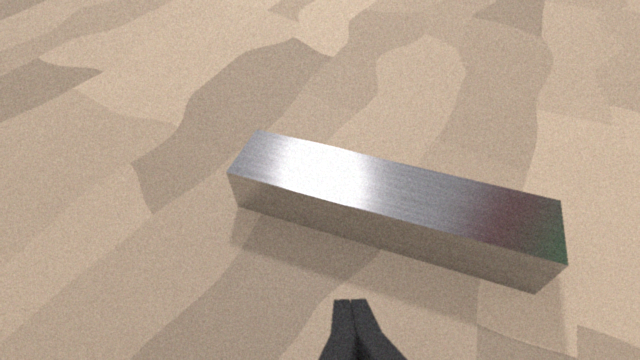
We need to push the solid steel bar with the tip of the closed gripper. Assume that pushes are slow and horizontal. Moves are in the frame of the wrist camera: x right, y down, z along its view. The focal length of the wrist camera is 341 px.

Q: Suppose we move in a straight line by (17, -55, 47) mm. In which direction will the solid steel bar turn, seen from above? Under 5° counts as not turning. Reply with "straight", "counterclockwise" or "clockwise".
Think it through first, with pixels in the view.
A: The push goes from (350, 316) to (373, 177).
In the view, it goes mostly up.
The center of mass is at (381, 203). Projected to the push's height, it's at (383, 192).
The push's line passes left of the center of mass.
Pushing up, left of the center of mass, turns it clockwise.
Answer: clockwise

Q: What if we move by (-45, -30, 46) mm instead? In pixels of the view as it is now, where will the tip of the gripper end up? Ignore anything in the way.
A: (256, 223)
